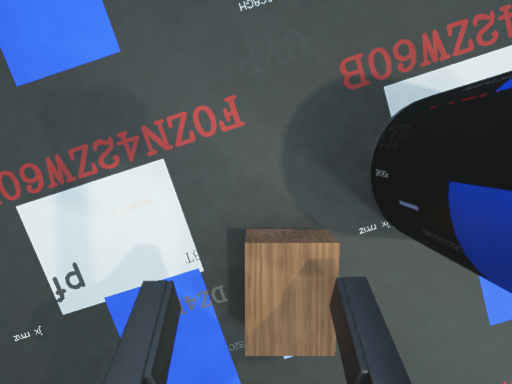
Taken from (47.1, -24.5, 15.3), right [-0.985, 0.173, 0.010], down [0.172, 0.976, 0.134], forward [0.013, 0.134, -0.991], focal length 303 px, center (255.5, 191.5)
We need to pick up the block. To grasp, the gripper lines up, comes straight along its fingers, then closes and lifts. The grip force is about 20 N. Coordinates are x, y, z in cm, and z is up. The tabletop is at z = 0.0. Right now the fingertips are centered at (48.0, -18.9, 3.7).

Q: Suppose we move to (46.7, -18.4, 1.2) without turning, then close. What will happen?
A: It's held firmly, and lifts cleanly.

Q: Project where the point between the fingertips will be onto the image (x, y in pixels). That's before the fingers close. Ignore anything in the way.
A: (281, 274)

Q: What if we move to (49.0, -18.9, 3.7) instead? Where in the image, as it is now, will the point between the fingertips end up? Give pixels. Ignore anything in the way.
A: (228, 297)

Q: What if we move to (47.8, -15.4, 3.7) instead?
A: (273, 370)
